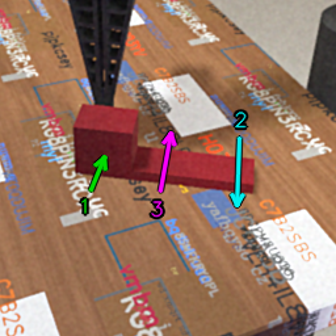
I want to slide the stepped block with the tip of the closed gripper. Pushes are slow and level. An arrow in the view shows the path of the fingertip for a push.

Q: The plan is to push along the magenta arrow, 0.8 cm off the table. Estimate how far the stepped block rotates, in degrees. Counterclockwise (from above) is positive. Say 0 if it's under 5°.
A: 53
